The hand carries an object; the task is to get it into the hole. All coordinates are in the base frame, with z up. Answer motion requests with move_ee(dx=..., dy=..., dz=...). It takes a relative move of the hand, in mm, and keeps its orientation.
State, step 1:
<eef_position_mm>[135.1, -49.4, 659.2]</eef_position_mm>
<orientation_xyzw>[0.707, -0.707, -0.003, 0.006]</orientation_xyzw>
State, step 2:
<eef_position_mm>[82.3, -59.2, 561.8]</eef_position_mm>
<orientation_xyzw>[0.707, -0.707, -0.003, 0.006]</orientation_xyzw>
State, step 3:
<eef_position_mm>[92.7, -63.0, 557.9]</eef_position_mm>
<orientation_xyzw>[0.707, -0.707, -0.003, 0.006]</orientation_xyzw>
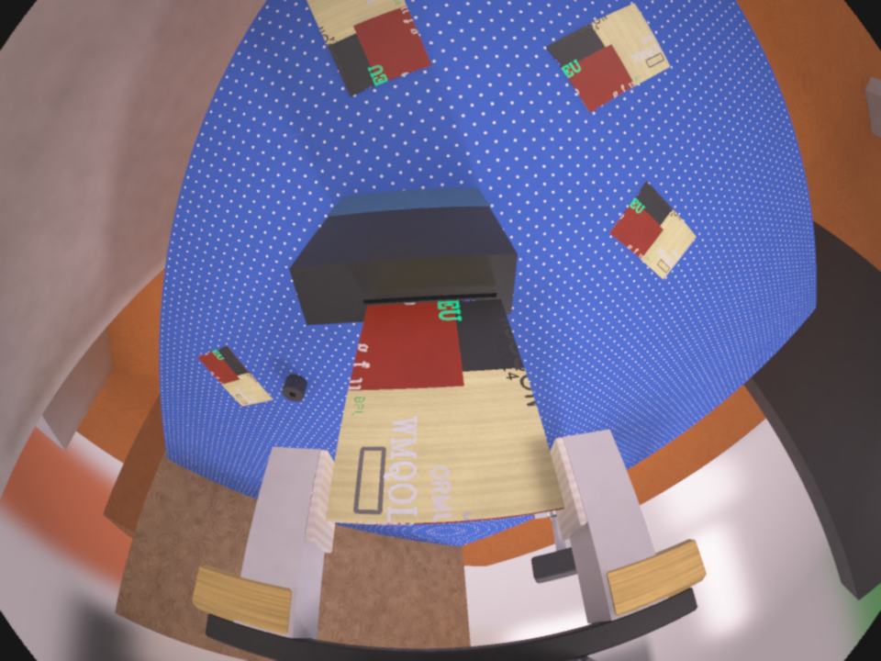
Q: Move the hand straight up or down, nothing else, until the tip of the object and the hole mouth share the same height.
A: move_ee(dx=0.0, dy=0.0, dz=-3.3)
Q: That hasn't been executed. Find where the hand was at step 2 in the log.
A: [82.3, -59.2, 561.8]
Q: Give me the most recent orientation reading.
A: [0.707, -0.707, -0.003, 0.006]
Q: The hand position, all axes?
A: [92.7, -63.0, 557.9]
